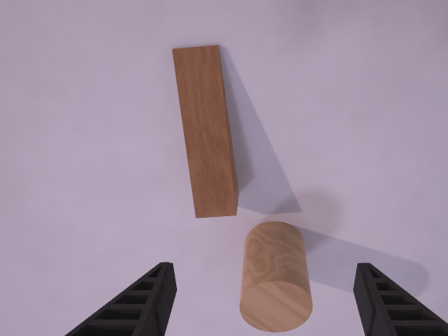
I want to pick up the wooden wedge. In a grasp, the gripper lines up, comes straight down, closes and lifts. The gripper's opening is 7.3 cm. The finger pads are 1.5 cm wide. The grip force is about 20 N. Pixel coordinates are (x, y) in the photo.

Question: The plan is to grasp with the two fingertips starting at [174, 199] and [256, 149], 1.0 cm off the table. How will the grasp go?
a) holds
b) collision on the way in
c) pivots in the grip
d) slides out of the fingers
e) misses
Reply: a
